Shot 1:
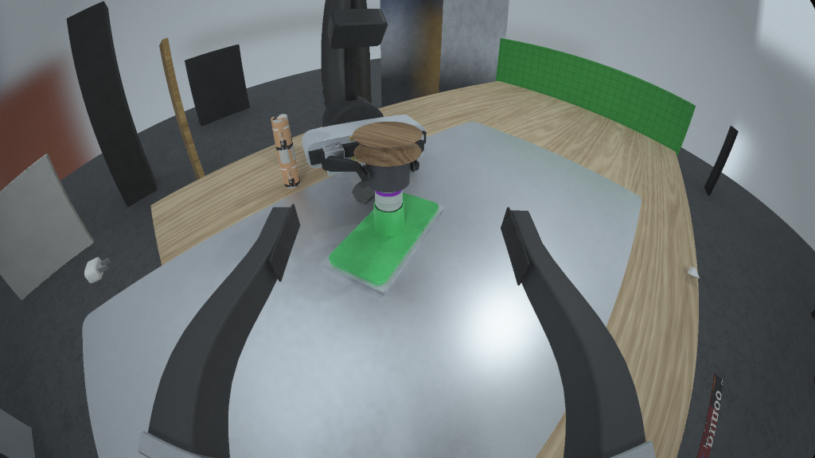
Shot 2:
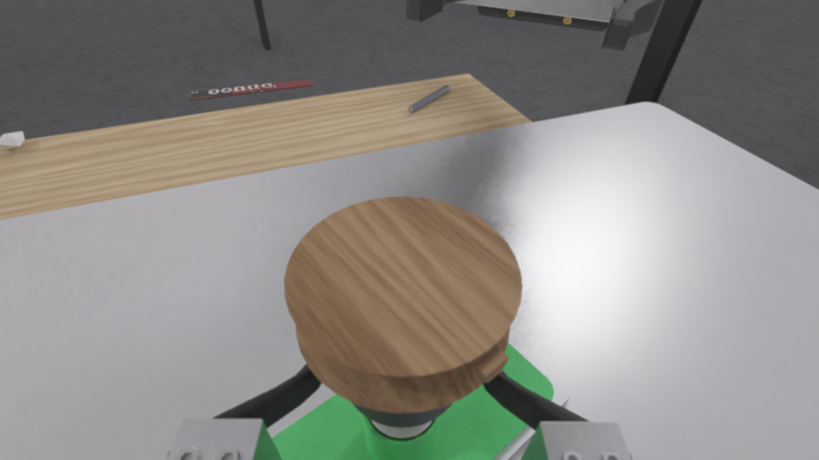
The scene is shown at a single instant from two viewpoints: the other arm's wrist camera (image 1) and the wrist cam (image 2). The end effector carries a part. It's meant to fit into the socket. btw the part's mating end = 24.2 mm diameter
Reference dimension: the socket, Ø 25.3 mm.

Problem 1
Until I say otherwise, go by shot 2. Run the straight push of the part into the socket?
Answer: Yes. It's lined up and straight, so slide it straight in.
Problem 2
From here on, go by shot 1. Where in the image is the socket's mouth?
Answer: (388, 203)
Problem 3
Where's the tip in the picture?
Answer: (388, 203)
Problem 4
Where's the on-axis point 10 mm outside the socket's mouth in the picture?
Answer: (388, 194)
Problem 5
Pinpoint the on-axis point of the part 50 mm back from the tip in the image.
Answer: (387, 154)
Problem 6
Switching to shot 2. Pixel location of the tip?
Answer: (402, 402)
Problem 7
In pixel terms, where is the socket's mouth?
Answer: (402, 402)
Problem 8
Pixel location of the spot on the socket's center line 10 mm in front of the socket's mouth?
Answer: (402, 388)
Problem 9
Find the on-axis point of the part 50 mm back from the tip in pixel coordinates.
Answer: (403, 315)
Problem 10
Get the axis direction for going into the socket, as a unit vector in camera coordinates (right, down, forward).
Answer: [-0.02, 0.74, 0.67]
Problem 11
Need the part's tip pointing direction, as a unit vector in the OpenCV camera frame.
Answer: [-0.02, 0.74, 0.67]
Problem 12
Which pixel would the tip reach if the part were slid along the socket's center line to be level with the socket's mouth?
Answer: (402, 402)
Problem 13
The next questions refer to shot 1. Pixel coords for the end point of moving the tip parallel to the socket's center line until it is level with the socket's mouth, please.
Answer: (388, 203)
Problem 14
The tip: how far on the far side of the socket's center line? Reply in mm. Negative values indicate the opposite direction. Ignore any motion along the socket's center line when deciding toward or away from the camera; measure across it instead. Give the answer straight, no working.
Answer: 0.0
